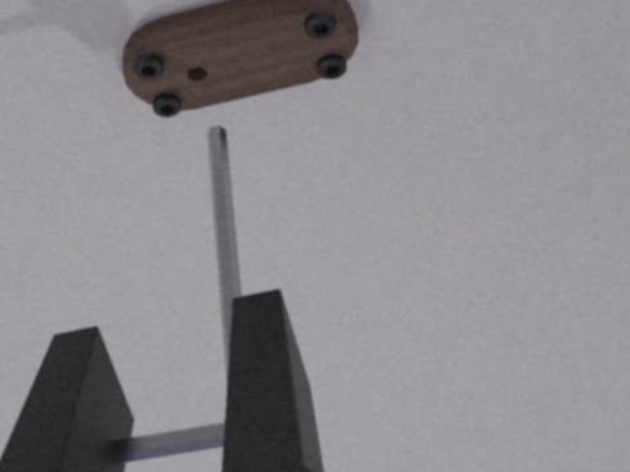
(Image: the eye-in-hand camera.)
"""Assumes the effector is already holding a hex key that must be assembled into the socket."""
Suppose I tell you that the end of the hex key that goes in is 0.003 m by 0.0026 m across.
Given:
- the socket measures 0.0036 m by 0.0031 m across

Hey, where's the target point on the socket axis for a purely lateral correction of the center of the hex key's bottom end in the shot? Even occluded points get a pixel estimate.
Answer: [201, 131]

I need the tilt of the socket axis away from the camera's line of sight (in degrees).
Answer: 47°

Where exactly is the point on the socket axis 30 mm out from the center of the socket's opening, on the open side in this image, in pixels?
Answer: [209, 231]

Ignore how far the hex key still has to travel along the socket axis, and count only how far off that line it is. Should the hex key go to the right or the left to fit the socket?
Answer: It should go to the left.

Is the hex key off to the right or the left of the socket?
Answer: It's off to the right.

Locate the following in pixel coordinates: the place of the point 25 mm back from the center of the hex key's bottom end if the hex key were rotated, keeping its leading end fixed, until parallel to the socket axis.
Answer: [229, 273]

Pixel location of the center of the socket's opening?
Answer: [197, 74]

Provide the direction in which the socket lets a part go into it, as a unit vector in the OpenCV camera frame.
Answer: [-0.05, -0.73, 0.68]

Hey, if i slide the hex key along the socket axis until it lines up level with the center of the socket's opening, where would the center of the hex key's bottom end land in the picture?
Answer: [211, 73]

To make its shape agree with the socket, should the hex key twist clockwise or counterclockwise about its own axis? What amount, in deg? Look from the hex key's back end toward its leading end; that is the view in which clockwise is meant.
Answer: 0°

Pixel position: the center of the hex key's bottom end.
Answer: [216, 130]
